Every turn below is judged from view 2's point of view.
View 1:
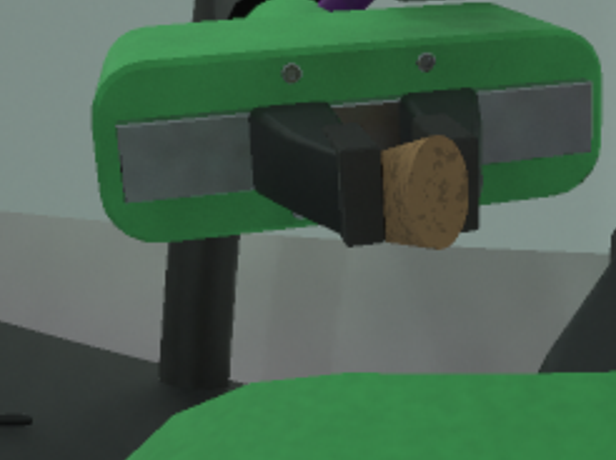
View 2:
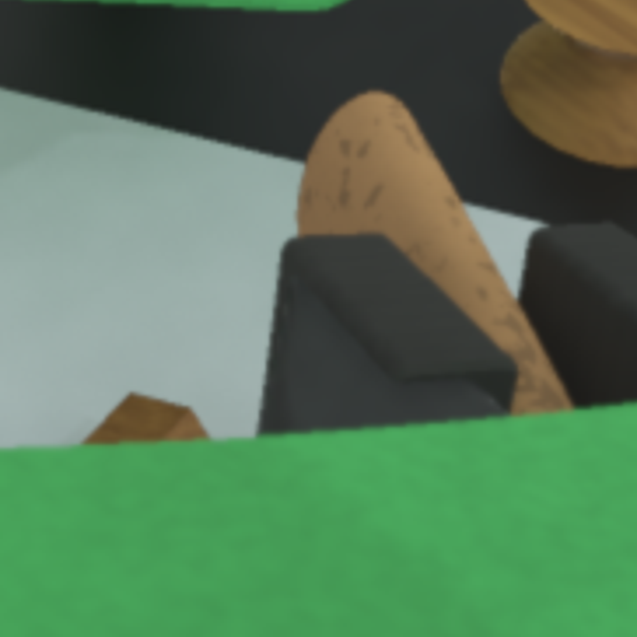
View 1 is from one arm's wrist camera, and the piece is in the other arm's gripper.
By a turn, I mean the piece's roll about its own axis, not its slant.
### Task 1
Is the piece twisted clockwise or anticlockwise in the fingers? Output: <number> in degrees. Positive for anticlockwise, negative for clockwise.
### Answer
7
